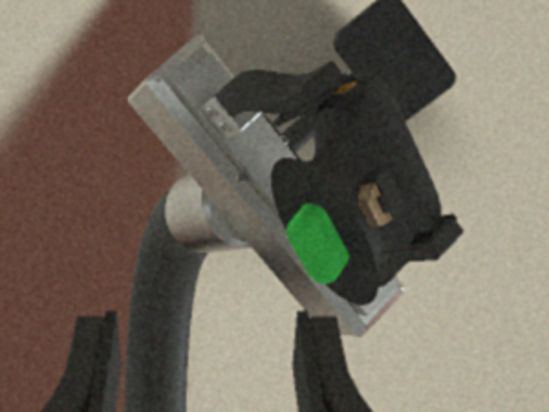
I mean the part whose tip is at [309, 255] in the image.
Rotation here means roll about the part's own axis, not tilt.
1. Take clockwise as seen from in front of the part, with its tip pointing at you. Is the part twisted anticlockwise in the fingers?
No
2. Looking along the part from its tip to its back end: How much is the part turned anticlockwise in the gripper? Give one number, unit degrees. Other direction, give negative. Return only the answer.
-14.3
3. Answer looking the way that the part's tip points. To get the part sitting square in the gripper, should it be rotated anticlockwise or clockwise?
Clockwise
